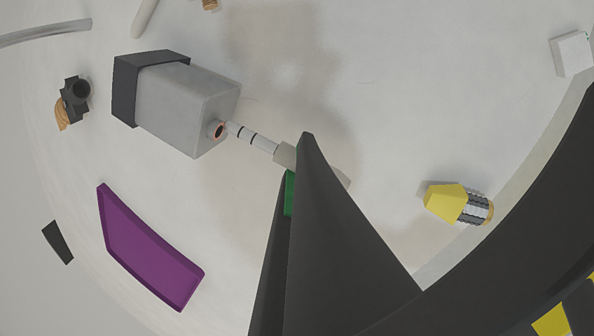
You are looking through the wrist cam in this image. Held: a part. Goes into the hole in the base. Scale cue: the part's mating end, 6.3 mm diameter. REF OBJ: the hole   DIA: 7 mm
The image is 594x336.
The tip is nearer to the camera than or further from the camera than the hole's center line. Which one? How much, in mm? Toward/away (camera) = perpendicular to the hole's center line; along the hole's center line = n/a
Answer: Further, 3.2 mm
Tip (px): (225, 124)
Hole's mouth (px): (218, 131)
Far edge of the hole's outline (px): (221, 132)
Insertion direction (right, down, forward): [-0.89, -0.46, 0.05]
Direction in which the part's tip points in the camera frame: [-0.89, -0.46, 0.05]

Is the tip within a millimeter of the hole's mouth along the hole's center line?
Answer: Yes
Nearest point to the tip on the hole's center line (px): (219, 131)
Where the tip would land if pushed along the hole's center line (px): (225, 124)
